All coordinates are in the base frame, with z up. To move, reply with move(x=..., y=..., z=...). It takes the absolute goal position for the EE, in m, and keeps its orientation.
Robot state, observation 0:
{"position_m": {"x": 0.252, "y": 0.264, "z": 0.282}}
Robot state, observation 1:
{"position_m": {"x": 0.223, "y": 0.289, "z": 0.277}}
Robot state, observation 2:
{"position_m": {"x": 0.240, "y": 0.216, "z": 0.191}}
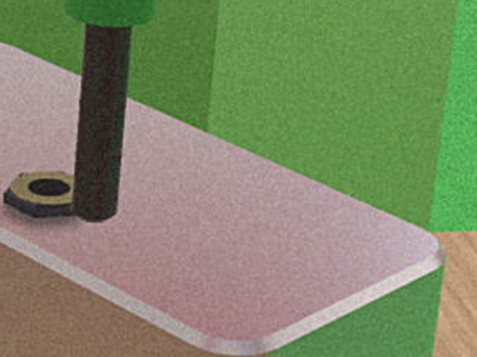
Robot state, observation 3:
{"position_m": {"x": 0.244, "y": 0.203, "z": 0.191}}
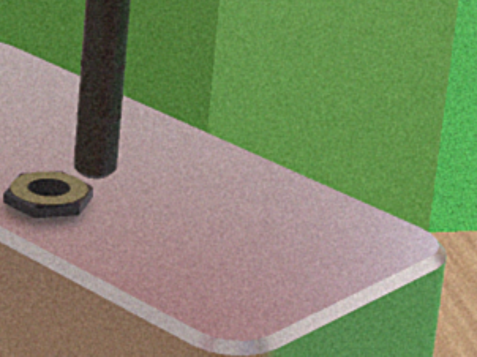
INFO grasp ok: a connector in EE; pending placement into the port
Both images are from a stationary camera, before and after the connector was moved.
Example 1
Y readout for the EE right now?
0.203 m

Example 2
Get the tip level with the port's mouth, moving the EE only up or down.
move(x=0.244, y=0.203, z=0.181)

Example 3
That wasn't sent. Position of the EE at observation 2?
{"x": 0.240, "y": 0.216, "z": 0.191}
